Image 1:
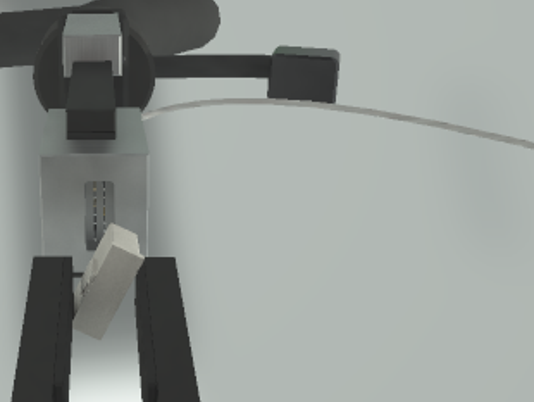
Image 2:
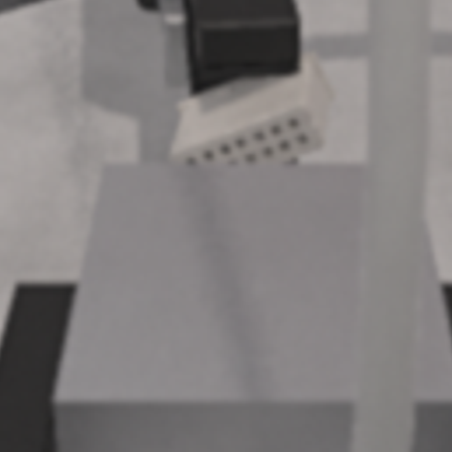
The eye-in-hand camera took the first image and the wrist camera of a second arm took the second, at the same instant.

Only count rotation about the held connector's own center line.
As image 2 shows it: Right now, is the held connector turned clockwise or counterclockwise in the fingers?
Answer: Counterclockwise

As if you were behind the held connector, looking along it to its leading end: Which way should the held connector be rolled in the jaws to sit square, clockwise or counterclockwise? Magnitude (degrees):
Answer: Counterclockwise, 26 degrees

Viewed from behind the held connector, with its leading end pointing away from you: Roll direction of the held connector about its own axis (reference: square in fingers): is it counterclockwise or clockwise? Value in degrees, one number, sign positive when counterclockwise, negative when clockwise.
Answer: -26
